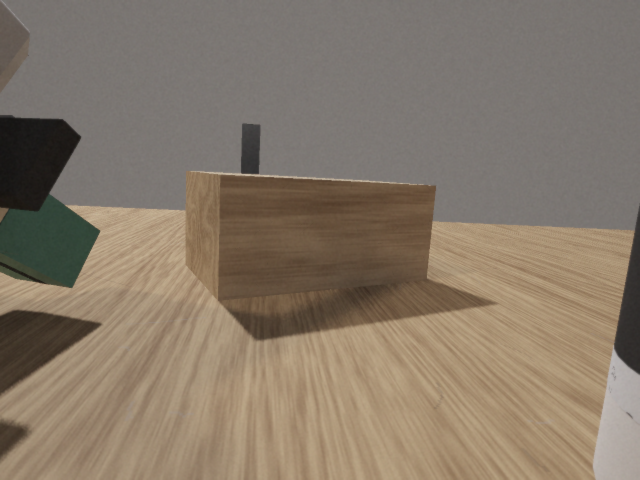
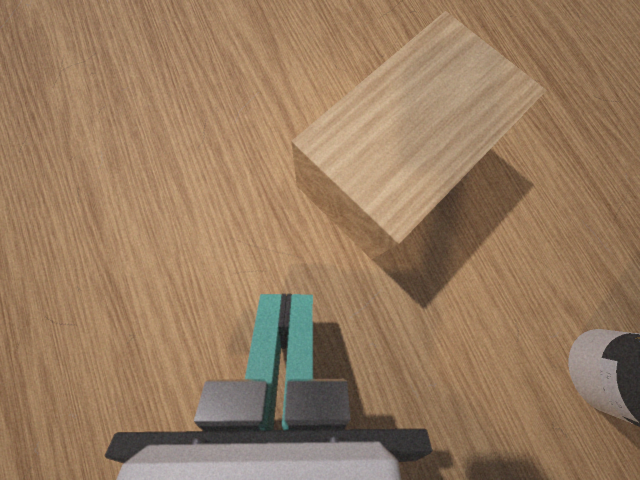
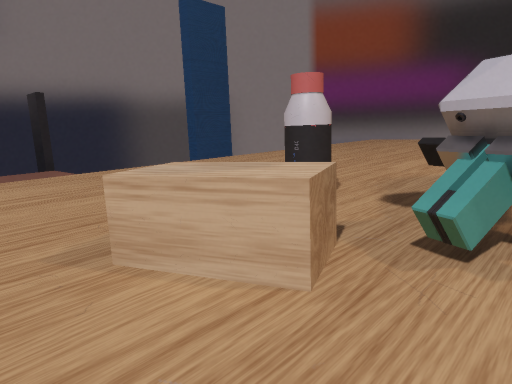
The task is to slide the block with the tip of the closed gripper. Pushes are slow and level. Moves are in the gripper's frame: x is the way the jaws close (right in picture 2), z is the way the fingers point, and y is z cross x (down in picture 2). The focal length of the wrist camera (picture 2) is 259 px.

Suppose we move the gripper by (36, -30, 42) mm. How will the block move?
It slides along with almost no turn.
